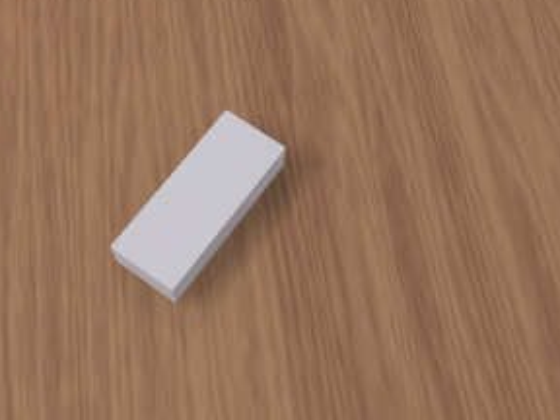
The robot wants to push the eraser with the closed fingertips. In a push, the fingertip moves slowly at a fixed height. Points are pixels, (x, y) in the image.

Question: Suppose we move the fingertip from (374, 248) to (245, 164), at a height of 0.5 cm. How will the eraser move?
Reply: It slides, and turns counterclockwise by about 20° (seen from above).
